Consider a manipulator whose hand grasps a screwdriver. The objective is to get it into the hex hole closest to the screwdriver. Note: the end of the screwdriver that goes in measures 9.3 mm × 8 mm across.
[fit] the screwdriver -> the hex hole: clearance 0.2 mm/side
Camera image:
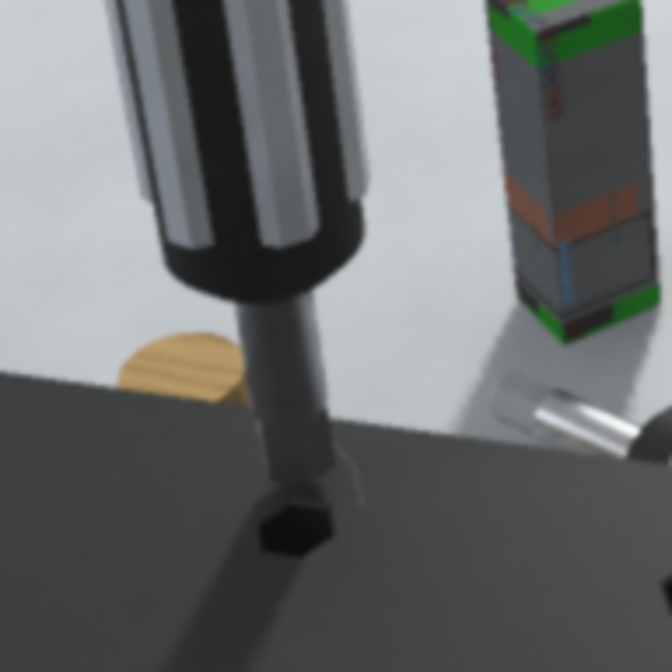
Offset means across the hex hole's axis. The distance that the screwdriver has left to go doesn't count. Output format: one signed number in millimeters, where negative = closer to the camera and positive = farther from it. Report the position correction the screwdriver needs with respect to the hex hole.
-7
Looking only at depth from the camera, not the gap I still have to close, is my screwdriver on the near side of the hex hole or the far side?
It's on the far side.
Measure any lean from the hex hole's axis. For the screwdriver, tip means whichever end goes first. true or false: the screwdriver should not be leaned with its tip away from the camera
false
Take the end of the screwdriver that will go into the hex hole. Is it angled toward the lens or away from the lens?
Toward the lens
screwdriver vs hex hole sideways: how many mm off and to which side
2 mm, right
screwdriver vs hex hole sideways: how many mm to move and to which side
2 mm, left
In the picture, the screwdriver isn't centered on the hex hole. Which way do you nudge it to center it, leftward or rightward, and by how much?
Leftward, 2 mm
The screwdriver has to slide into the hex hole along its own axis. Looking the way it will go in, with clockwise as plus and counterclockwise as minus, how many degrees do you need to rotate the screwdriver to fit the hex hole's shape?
+6°
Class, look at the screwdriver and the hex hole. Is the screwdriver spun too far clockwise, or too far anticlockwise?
anticlockwise
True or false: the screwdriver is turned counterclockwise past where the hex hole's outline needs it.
True
